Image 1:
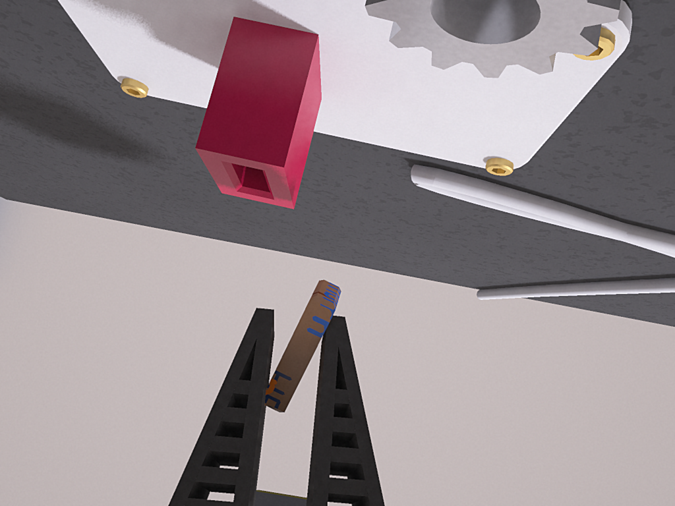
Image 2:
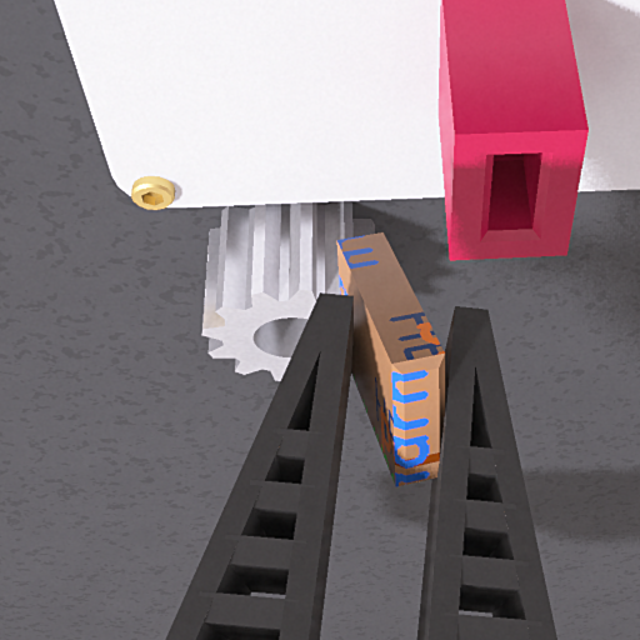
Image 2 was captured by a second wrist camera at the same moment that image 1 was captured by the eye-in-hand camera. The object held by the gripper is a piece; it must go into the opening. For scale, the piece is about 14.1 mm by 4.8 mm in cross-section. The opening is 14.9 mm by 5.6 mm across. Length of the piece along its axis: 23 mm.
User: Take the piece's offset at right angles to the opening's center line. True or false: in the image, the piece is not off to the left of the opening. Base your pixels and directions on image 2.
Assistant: False

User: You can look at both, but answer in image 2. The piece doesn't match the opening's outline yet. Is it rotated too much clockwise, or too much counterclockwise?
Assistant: It's rotated too much clockwise.

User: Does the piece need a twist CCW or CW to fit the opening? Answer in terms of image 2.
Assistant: It needs a 3° twist CCW.

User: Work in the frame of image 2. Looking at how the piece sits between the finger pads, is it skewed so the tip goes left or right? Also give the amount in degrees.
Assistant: left, 19°

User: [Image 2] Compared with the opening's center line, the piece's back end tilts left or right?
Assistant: right

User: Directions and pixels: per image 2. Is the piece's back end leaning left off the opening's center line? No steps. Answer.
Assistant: no

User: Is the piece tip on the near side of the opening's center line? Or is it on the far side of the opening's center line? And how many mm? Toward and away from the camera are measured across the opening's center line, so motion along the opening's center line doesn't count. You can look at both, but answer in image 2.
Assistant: near side, 7 mm

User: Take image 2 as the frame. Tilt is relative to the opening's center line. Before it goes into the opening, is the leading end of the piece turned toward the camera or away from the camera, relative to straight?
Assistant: away

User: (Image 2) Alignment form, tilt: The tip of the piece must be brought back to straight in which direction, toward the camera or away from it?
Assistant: The tip must be brought back 22° toward the camera.
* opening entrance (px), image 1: (249, 181)
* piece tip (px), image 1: (328, 290)
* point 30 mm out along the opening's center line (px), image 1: (205, 345)
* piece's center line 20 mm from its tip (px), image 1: (283, 383)
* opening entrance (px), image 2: (514, 199)
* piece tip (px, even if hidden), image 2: (361, 290)
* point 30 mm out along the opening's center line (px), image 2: (544, 433)
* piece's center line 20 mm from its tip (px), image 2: (414, 409)
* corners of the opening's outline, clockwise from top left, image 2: (494, 159), (543, 158), (533, 235), (488, 237)
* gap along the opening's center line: 15 mm
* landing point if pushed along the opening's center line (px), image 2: (358, 175)
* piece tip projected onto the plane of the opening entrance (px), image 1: (347, 211)

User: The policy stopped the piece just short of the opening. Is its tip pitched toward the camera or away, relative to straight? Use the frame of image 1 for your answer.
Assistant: Its tip is pitched toward the camera.
